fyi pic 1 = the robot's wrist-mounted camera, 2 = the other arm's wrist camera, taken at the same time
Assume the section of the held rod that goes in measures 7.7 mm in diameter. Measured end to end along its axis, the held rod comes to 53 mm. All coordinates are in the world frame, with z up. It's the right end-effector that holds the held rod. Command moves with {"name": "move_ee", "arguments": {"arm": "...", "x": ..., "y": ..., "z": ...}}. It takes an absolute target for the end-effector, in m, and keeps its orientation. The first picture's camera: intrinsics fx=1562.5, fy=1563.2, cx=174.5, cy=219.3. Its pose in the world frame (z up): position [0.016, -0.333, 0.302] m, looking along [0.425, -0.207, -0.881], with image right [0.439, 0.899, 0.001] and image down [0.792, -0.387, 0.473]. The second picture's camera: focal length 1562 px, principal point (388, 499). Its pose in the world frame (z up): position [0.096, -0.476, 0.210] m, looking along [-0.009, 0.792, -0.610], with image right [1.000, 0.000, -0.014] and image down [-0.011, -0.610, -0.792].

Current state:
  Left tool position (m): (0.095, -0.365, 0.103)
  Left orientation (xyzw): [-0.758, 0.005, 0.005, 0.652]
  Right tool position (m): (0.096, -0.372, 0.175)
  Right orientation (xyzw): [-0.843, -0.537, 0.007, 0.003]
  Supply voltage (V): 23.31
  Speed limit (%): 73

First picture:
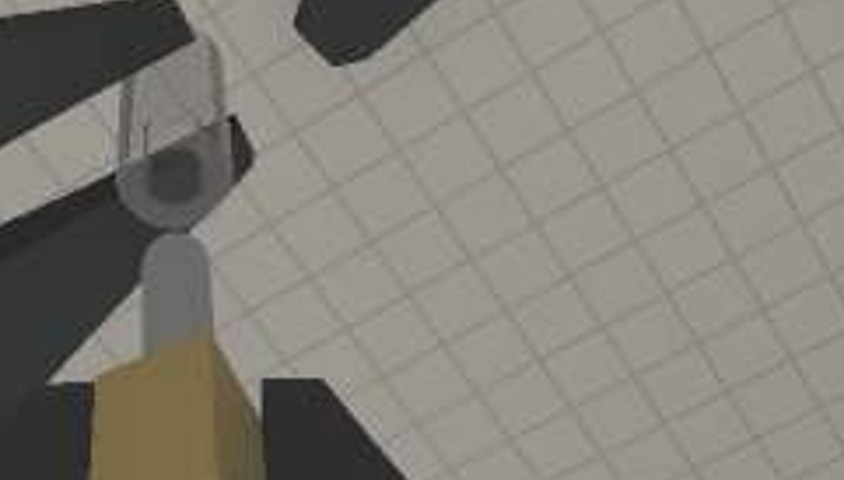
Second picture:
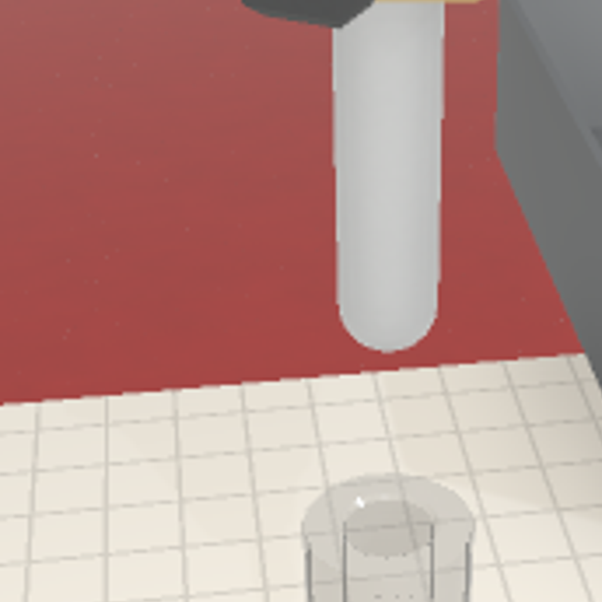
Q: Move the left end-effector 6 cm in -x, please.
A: {"name": "move_ee", "arguments": {"arm": "left", "x": 0.035, "y": -0.365, "z": 0.103}}
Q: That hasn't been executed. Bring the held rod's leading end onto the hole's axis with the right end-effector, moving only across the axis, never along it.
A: {"name": "move_ee", "arguments": {"arm": "right", "x": 0.096, "y": -0.372, "z": 0.175}}
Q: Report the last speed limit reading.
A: 73%
